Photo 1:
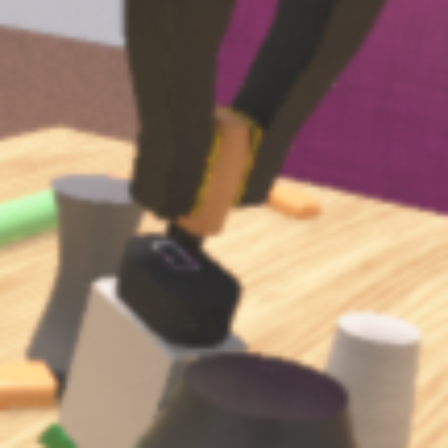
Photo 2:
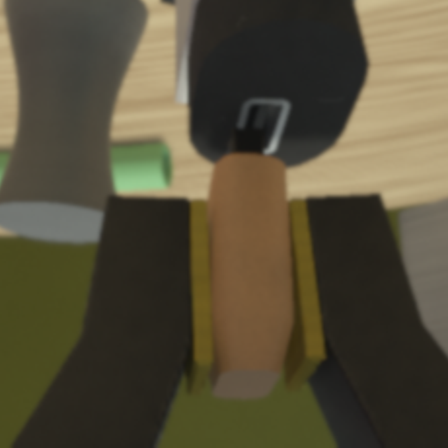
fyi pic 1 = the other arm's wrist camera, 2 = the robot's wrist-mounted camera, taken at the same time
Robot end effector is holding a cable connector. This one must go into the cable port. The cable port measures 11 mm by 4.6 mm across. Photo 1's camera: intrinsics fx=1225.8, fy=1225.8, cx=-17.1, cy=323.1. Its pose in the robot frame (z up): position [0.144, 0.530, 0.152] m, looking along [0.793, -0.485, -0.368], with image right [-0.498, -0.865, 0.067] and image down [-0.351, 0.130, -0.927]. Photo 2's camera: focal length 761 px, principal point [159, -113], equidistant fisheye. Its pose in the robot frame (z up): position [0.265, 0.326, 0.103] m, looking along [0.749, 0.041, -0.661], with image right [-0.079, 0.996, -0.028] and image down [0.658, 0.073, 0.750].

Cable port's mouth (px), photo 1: [175, 256]
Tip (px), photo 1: [182, 242]
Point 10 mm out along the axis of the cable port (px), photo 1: [186, 219]
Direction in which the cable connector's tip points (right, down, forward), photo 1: [-0.21, 0.84, 0.50]
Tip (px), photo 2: [243, 148]
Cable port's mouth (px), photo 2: [259, 127]
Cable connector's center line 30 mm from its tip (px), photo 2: [245, 360]
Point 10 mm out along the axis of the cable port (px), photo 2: [265, 189]
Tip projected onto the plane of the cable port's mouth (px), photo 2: [242, 132]
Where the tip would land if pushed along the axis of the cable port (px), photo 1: [179, 252]
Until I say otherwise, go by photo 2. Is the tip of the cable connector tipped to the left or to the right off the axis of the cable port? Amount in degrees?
Right, 3°
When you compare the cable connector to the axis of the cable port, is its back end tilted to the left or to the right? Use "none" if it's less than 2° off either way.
Left
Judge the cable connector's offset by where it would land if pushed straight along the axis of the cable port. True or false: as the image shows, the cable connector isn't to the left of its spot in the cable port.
False
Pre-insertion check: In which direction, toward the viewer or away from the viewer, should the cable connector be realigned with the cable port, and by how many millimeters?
Toward the viewer, 0.8 mm
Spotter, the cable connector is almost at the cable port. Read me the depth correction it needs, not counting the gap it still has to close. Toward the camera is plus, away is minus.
+0.8 mm
